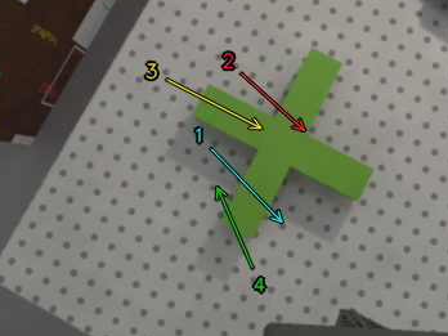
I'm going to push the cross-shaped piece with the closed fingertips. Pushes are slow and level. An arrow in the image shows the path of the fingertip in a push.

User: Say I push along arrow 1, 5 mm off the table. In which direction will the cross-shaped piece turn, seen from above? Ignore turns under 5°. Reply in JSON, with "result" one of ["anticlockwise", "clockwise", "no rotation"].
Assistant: {"result": "anticlockwise"}
